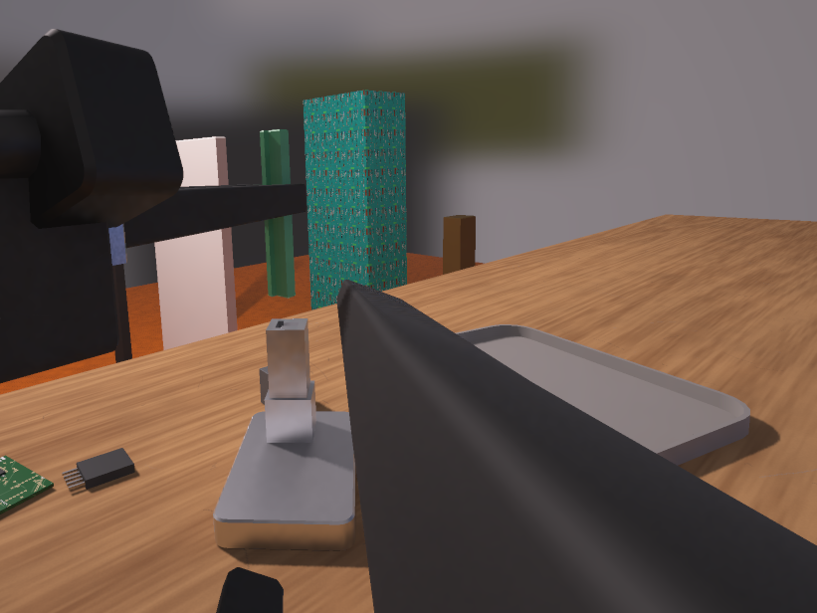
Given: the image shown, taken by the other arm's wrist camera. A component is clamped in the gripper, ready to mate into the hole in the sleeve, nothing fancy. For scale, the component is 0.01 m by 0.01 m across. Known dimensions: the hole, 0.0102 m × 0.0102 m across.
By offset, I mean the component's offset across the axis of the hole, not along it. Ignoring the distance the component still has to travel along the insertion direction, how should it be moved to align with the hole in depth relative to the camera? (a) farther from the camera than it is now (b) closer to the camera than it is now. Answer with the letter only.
a

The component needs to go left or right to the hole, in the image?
Right

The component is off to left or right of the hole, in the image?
Left
